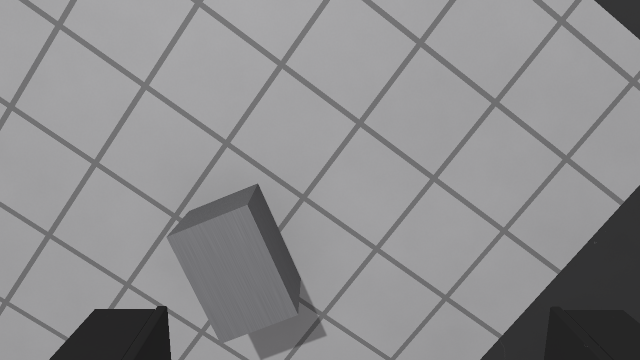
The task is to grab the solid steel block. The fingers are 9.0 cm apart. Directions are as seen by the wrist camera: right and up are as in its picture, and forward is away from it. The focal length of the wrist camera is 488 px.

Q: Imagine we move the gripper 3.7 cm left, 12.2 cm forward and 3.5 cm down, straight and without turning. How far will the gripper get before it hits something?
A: All the way

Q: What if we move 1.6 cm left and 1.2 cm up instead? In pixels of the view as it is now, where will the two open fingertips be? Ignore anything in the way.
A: (103, 293) and (478, 294)

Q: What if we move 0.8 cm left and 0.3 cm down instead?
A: (136, 353) and (510, 354)

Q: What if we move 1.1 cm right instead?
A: (216, 342) and (590, 343)

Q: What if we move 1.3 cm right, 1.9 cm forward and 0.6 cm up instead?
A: (238, 298) and (561, 298)

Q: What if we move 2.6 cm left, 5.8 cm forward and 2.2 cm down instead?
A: (148, 349) and (399, 349)

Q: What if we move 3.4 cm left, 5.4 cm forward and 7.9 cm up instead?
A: (119, 65) and (376, 66)

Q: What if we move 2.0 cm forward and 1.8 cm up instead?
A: (192, 253) and (511, 254)
